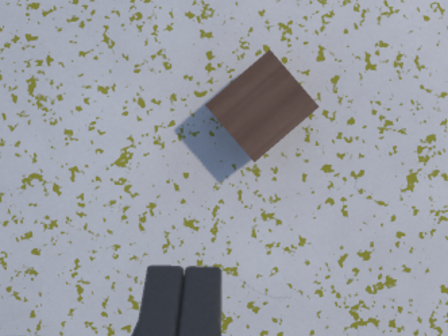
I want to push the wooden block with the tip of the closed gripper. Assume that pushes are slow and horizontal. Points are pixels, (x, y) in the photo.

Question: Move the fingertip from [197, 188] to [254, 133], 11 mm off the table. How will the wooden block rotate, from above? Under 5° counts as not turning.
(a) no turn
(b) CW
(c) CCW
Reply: c
